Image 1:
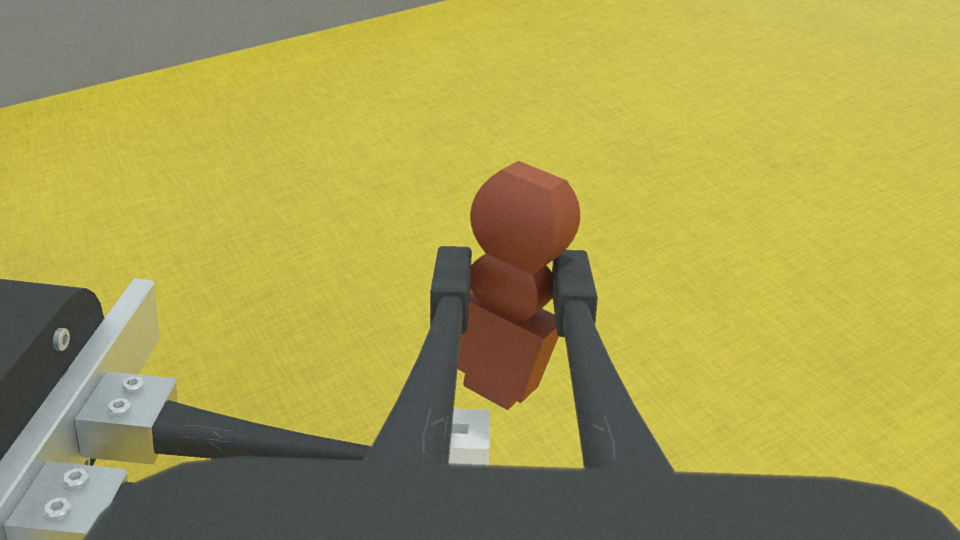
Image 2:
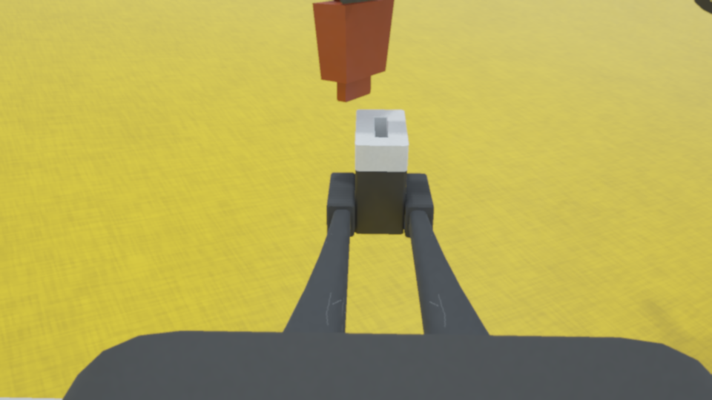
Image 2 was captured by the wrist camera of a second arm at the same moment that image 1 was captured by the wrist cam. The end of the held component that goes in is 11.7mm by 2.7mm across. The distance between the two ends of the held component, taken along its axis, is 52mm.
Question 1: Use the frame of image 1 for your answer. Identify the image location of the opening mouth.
(439, 427)
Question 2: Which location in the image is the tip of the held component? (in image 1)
(488, 395)
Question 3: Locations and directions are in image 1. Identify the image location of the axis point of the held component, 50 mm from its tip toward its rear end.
(532, 183)
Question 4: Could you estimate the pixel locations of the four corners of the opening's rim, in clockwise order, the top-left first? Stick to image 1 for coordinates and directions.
(410, 421), (468, 423), (467, 433), (409, 431)
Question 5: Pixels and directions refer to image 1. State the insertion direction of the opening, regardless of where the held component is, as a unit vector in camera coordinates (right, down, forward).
[-0.02, 0.86, 0.51]
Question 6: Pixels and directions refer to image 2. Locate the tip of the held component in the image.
(354, 97)
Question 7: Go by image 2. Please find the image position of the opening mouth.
(381, 126)
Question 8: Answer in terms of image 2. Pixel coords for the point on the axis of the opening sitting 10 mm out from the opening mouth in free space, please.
(382, 86)
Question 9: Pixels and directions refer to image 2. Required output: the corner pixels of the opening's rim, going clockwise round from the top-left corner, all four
(374, 116), (386, 116), (388, 137), (374, 137)
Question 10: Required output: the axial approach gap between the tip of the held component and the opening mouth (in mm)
3 mm
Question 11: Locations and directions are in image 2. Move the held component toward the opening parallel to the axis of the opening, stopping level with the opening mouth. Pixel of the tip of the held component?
(354, 110)
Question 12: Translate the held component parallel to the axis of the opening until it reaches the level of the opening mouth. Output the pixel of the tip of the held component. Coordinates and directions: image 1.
(488, 407)
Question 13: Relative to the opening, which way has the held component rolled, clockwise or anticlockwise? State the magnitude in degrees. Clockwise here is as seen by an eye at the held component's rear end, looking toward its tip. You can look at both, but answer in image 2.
clockwise, 32°
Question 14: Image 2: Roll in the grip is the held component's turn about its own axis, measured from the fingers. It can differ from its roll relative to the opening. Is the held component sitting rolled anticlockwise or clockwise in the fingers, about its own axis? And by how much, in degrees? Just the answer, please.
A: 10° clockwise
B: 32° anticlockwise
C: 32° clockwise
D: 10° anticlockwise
C
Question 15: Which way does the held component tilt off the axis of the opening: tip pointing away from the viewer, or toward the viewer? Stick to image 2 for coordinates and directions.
toward
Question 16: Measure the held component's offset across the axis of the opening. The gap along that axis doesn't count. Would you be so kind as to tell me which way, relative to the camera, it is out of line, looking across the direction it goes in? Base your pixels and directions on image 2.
Away from the camera
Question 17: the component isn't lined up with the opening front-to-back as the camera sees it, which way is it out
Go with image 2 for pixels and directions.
back, away from the camera
